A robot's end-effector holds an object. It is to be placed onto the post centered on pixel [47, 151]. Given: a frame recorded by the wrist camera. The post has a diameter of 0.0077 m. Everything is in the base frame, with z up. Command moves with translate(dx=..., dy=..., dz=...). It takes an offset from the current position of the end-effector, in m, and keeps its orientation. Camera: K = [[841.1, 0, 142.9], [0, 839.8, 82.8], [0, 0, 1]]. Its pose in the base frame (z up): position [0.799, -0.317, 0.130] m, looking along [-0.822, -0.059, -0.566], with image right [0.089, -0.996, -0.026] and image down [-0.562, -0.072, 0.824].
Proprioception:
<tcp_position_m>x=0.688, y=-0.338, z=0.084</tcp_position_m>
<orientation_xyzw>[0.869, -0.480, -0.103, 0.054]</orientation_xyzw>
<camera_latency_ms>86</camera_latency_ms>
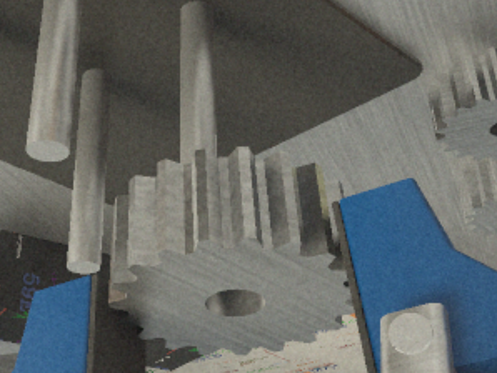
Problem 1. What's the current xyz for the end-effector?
x=0.688, y=-0.338, z=0.084

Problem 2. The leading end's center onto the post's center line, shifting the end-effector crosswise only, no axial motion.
translate(dx=-0.019, dy=0.029, dz=0.000)
